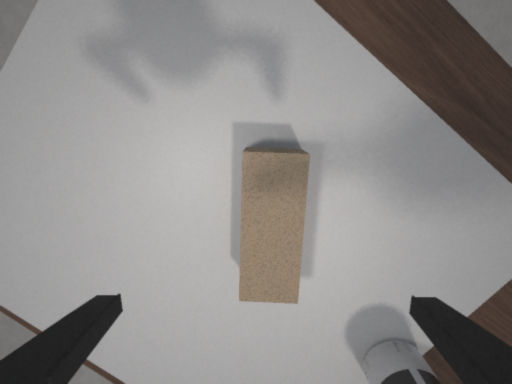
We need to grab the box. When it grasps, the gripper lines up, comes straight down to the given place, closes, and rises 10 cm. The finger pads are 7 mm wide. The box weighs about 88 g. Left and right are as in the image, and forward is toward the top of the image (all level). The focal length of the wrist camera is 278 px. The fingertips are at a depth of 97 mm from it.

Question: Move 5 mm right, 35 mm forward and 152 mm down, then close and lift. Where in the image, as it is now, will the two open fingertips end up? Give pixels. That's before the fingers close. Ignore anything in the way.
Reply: (210, 156) and (329, 155)

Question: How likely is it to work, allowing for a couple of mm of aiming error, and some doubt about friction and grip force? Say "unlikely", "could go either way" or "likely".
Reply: likely

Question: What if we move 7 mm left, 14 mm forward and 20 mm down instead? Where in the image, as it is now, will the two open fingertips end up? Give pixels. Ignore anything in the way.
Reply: (124, 243) and (370, 243)

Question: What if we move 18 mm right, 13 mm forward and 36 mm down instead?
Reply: (194, 230) and (412, 230)

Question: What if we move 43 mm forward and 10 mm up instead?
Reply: (86, 189) and (450, 188)

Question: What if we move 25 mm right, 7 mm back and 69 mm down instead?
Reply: (220, 241) and (390, 242)

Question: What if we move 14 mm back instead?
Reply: (125, 335) and (405, 339)

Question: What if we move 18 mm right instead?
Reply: (170, 302) and (461, 305)
